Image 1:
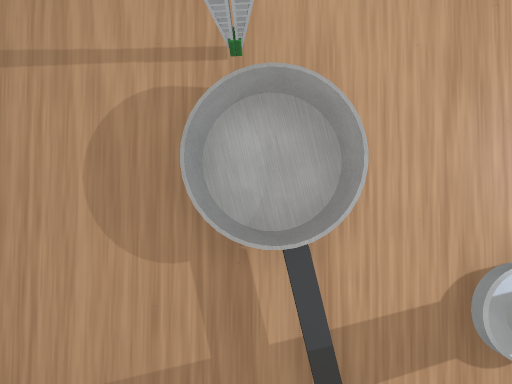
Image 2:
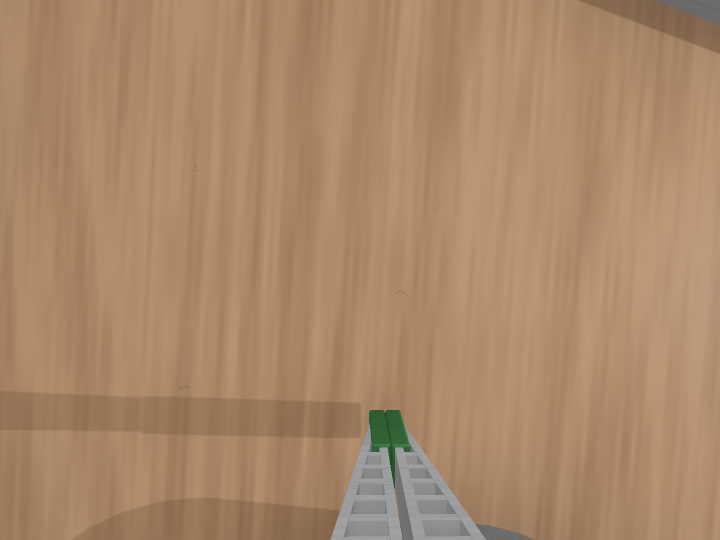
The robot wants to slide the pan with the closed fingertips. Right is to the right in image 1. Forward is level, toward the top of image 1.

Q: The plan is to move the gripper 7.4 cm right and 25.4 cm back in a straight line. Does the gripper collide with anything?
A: Yes.
